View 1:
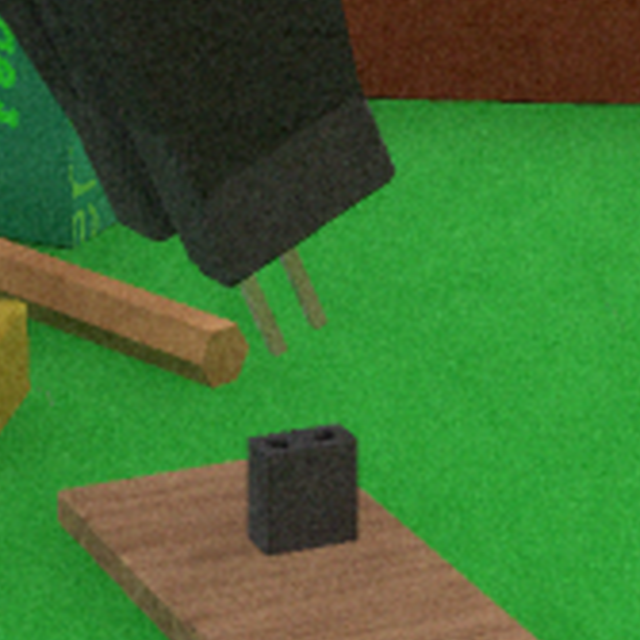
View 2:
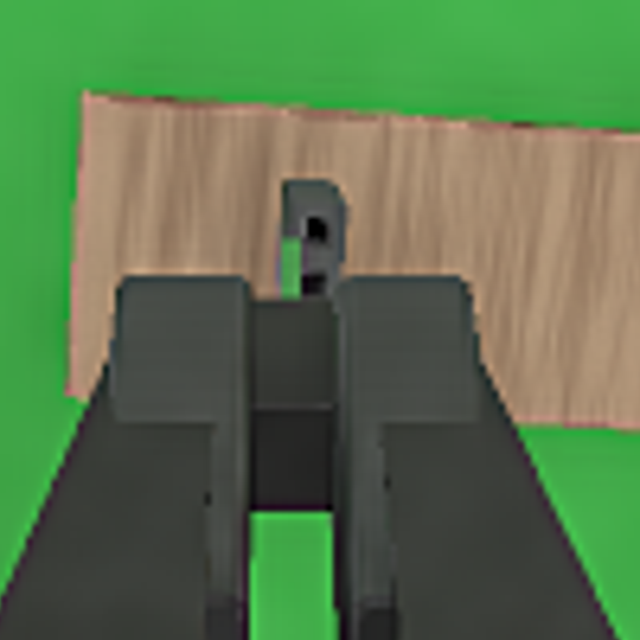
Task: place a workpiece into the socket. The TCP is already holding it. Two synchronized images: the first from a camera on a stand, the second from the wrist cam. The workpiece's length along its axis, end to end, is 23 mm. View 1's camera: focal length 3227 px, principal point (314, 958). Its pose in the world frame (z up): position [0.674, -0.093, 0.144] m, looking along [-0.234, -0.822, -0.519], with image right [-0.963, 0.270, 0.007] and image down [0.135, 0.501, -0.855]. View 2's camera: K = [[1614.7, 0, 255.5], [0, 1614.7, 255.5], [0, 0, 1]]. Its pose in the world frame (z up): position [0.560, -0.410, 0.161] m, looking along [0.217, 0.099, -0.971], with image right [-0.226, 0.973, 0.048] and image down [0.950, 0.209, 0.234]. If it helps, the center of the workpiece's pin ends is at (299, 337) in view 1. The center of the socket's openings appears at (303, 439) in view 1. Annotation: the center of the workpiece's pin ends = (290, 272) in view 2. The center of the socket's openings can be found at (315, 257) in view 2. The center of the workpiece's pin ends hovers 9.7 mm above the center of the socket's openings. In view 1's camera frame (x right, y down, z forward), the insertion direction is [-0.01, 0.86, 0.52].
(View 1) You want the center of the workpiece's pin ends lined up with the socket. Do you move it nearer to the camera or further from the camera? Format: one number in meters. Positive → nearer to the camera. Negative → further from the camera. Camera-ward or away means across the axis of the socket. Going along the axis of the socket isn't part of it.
+0.0031
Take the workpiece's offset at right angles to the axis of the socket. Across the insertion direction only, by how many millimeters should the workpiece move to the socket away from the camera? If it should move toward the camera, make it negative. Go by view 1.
-3.1 mm
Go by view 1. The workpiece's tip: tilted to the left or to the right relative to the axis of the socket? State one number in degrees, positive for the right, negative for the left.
+22
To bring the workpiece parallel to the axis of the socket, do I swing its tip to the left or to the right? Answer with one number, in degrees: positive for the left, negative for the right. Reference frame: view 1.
+22
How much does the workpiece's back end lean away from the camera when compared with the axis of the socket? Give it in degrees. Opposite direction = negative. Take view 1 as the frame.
-9
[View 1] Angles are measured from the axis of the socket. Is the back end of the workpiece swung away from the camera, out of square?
No
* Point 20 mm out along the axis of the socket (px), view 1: (304, 248)
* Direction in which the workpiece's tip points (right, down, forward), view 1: [0.37, 0.71, 0.60]
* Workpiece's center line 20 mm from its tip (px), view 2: (292, 434)
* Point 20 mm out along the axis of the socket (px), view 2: (336, 317)
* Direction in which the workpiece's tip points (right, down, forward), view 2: [0.01, -0.60, 0.80]
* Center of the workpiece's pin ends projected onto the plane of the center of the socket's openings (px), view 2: (282, 246)
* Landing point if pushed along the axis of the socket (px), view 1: (298, 427)
